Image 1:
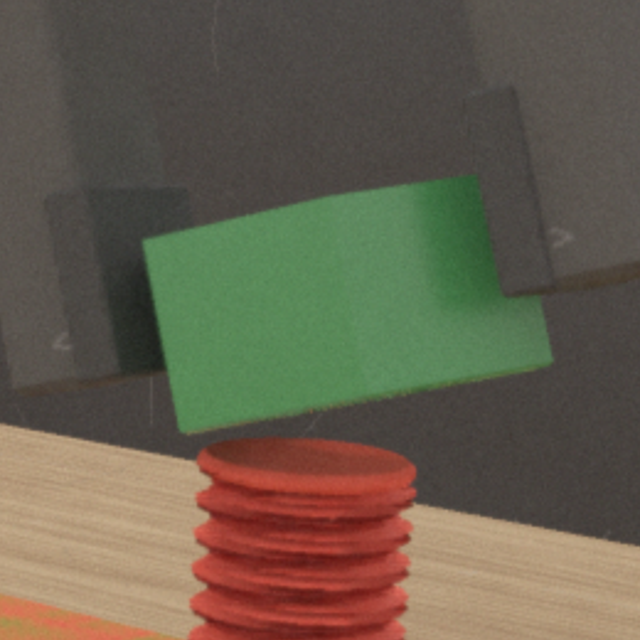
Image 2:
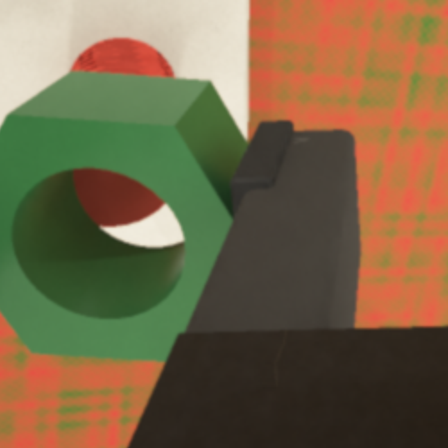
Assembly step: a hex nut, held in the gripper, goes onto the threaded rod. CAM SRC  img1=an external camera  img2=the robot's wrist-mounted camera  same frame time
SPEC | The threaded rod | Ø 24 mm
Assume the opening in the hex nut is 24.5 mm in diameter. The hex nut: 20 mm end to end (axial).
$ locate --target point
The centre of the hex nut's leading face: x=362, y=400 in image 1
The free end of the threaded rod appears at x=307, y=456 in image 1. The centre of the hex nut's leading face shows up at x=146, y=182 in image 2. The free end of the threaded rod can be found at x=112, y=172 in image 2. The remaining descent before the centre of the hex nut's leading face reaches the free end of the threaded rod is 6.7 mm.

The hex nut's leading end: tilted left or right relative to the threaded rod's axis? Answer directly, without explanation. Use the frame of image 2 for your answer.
Right
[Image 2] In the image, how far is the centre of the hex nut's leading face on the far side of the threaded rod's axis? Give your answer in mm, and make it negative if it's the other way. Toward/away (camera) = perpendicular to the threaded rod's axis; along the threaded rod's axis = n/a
-2
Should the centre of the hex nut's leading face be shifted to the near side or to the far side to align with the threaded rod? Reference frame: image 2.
Far side
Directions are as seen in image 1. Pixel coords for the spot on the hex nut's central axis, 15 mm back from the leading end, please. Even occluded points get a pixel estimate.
x=335, y=262
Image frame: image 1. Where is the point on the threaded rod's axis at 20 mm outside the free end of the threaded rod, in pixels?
x=318, y=271
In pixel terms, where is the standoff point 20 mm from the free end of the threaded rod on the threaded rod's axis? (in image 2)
x=105, y=232
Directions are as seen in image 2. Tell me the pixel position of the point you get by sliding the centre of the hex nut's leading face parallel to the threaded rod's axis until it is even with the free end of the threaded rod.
x=146, y=165
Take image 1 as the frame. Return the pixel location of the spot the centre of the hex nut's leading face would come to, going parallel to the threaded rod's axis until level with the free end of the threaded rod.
x=359, y=463
